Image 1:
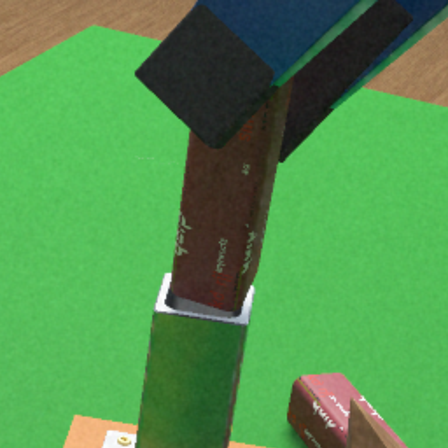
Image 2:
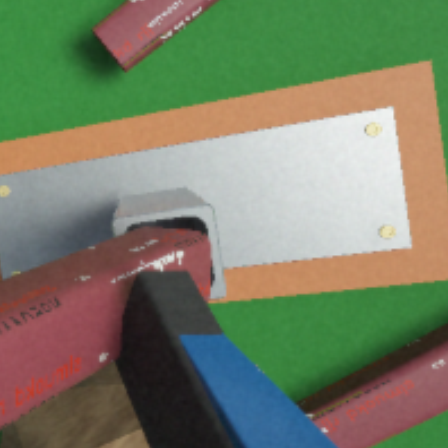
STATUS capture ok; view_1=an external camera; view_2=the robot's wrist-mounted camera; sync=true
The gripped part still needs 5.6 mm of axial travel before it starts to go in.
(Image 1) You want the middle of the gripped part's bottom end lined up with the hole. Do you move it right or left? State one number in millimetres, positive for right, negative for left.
-1.3
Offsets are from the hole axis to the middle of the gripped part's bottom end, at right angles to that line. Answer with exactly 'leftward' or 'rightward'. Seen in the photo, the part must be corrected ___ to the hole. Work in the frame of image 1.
leftward
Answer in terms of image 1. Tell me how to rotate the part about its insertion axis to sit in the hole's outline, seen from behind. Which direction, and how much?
Counterclockwise, 9.8 degrees
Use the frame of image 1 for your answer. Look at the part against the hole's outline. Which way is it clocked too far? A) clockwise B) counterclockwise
A
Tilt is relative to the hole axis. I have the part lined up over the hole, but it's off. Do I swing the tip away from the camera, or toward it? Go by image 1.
Toward the camera.
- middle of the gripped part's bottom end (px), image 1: (214, 276)
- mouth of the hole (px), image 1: (205, 297)
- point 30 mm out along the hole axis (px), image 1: (223, 176)
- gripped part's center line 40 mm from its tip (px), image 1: (233, 156)
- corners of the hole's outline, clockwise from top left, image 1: (171, 275), (246, 287), (239, 320), (162, 308)
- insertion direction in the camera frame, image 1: [-0.03, 0.86, 0.51]
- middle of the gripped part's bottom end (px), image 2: (169, 267)
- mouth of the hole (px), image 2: (168, 257)
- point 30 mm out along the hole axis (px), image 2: (174, 278)
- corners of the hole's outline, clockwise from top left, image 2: (120, 225), (205, 213), (217, 291), (132, 299)
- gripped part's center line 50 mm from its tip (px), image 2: (47, 325)
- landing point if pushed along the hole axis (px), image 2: (168, 263)
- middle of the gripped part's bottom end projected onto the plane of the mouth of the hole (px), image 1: (210, 298)
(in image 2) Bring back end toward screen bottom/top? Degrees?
Toward screen top, 5.7°
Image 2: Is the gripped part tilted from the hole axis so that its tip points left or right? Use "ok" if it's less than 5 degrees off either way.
right
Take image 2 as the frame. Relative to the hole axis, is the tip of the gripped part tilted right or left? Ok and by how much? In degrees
right, 24.4 degrees
